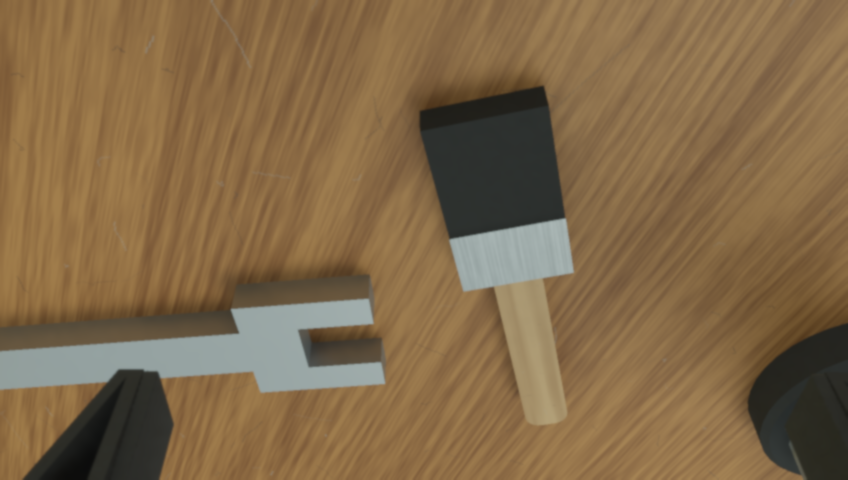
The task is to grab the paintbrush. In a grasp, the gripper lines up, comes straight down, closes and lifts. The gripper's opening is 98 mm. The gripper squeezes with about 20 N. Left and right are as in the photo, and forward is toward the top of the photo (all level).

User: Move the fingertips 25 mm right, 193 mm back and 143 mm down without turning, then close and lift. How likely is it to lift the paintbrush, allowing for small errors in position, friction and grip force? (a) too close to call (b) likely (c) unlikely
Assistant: a
